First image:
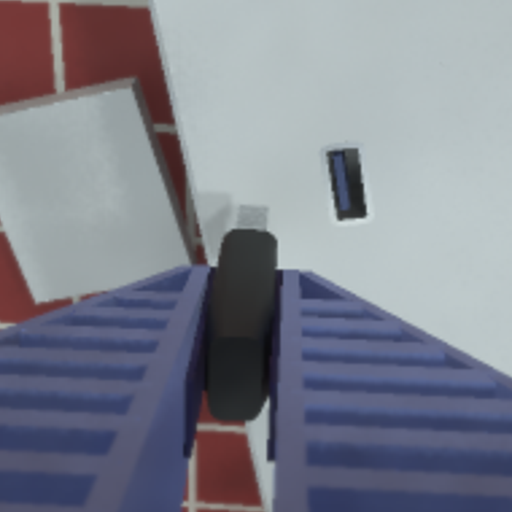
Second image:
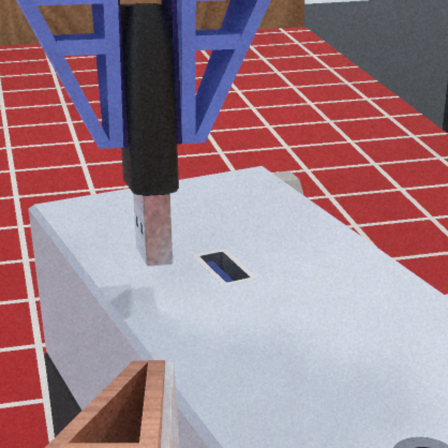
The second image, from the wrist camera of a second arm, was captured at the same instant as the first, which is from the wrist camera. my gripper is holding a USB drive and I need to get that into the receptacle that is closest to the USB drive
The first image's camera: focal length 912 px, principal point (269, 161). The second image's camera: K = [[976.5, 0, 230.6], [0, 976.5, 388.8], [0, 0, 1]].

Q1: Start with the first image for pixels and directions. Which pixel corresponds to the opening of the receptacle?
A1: (347, 184)

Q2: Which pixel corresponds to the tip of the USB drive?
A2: (252, 242)

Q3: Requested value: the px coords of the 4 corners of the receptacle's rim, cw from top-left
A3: (326, 150), (358, 146), (367, 217), (336, 220)

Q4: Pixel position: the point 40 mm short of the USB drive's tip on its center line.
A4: (235, 379)

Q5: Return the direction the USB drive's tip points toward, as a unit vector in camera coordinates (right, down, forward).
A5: [0.03, -0.29, 0.96]

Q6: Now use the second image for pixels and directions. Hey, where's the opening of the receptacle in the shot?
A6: (224, 266)

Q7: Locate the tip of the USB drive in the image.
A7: (154, 256)

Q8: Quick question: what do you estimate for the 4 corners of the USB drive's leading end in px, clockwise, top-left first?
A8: (136, 248), (161, 246), (173, 264), (146, 267)

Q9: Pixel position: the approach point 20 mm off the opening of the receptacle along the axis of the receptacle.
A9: (223, 161)

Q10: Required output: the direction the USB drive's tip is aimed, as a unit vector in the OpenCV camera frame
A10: [0.02, 0.92, 0.40]

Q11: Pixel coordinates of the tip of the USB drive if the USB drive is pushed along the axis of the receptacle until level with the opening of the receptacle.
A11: (156, 292)

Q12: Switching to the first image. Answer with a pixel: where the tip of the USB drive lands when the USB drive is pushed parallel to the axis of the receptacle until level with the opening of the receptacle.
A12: (256, 219)

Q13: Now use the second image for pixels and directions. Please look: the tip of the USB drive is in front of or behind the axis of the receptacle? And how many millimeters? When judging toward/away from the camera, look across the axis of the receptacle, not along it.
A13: In front, 10 mm

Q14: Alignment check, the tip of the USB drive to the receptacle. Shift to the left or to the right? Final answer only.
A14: Right

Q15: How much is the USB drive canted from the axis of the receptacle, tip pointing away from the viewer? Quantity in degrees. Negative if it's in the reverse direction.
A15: -9

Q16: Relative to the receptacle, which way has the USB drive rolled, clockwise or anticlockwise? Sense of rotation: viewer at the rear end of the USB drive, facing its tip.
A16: Clockwise
